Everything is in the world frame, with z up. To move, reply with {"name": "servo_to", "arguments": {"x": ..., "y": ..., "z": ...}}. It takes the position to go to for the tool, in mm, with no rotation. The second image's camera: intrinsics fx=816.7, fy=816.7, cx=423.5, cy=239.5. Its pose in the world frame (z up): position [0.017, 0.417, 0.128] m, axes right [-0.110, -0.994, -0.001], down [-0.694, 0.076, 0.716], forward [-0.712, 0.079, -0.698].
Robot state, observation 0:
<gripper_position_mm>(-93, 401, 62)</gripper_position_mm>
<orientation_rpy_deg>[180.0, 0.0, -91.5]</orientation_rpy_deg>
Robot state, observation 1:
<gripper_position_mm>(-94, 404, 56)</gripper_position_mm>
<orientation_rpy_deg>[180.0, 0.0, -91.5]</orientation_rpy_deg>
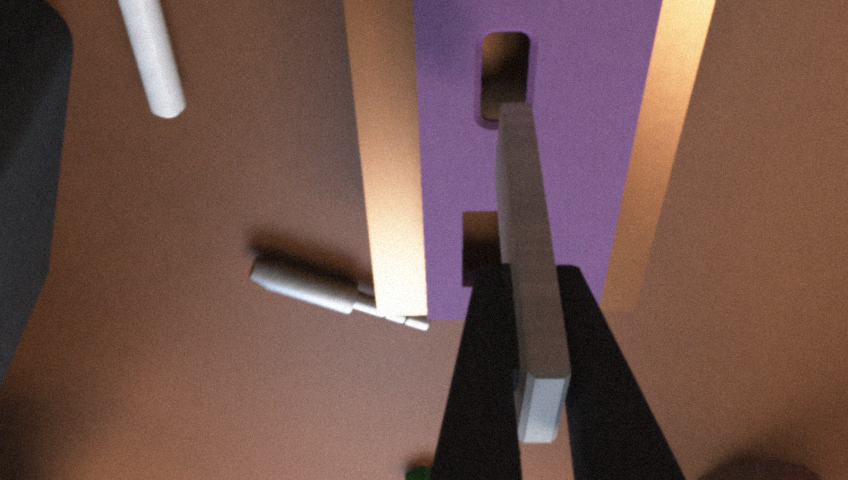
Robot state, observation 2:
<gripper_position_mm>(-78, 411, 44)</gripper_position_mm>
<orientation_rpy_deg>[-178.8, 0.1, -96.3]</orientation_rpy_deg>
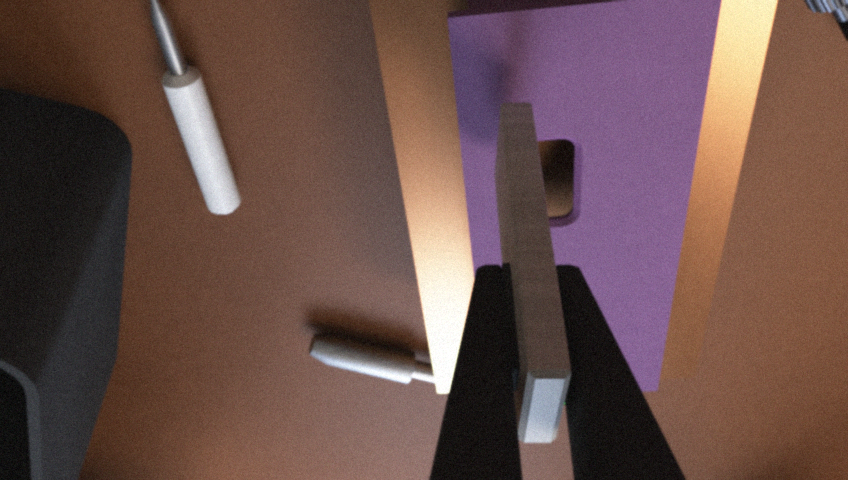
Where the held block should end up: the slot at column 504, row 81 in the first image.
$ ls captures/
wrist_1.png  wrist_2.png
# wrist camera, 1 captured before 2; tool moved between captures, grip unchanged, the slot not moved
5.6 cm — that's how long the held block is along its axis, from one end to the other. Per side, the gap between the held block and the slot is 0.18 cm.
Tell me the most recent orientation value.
[-178.8, 0.1, -96.3]
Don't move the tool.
{"name": "servo_to", "arguments": {"x": -78, "y": 411, "z": 44}}
